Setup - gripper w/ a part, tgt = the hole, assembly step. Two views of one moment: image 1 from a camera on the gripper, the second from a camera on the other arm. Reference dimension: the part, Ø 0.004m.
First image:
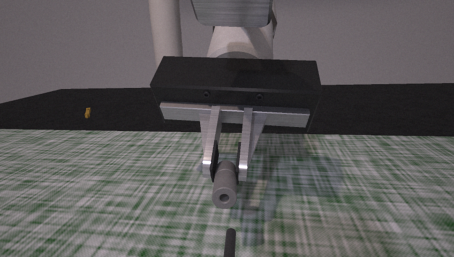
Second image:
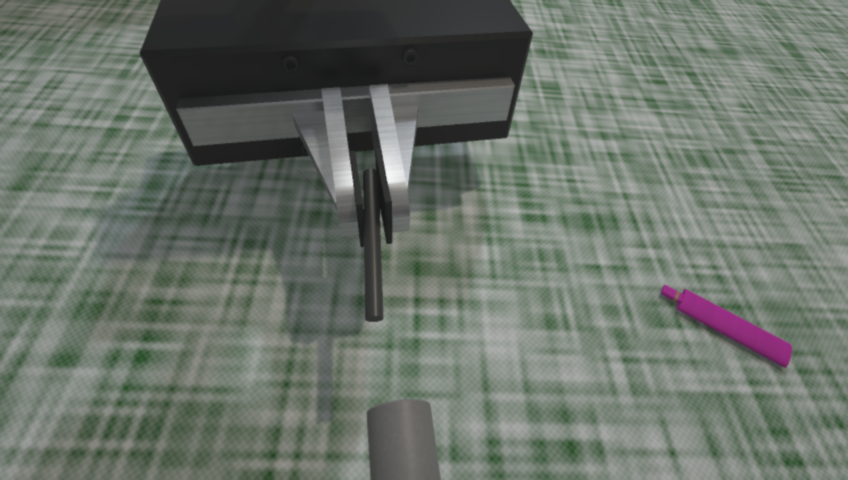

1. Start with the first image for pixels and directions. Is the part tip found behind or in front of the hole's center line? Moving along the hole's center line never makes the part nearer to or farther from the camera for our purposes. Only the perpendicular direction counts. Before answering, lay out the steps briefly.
The first image: leading end at (231, 232), hole at (224, 198)
The second image: leading end at (374, 319), hole at (398, 407)
Let g be the gap along the axis, d the offset away from the first image's camera, and s the offset to the right in the first image
s ≈ 3.3 mm
In the first image it looks 12.8 mm out along the axis: 0.56 g + 0.83 d - 0.02 s = 12.8
In the second image it looks 18.3 mm out along the axis: 0.98 g - 0.21 d = 18.3
Solving: g = 19.2 mm, d = 2.5 mm
Answer: Behind
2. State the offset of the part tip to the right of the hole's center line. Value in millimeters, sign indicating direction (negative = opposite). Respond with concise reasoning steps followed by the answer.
Leading end at (231, 232), hole at (224, 198)
Gap along the axis ≈ 19.3 mm
Pushed straight in, it lands at (231, 203)
Its miss has a component of 6.9 px to the right
Scale that way ≈ 2.09 px/mm
Offset = 6.9 / 2.09 = 3.3 mm
Answer: 3.3
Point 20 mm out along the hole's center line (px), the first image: (222, 228)
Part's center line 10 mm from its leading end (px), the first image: (229, 250)
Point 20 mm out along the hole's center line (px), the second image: (388, 309)
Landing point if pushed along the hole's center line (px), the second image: (381, 412)
